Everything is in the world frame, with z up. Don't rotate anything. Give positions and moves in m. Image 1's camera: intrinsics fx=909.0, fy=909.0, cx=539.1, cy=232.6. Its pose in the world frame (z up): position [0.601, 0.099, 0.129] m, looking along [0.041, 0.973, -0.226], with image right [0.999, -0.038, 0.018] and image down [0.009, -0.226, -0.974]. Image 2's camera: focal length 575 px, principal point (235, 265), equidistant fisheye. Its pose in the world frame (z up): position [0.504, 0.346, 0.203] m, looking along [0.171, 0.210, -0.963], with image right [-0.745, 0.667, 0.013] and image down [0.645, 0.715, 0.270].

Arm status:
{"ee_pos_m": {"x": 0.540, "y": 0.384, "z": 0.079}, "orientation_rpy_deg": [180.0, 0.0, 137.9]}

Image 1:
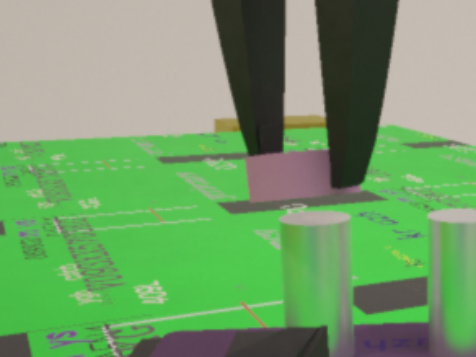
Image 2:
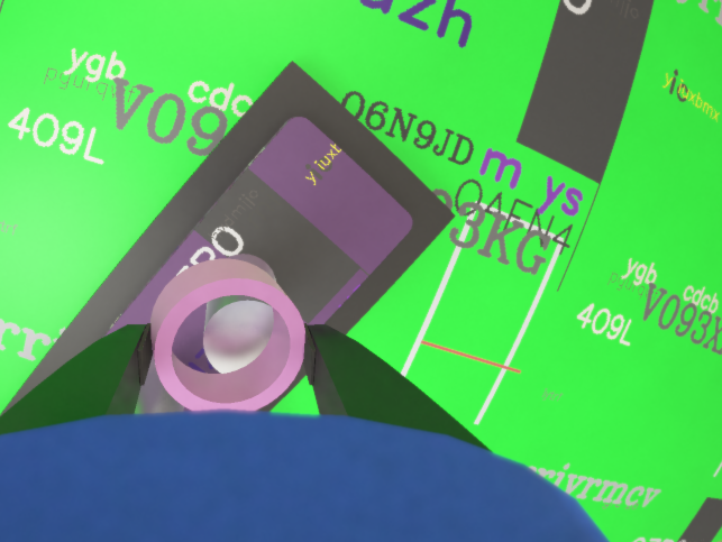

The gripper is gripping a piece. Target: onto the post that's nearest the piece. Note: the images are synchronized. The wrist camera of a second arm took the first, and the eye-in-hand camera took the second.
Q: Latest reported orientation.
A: [180.0, 0.0, 137.9]

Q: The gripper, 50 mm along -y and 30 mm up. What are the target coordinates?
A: {"x": 0.540, "y": 0.334, "z": 0.109}
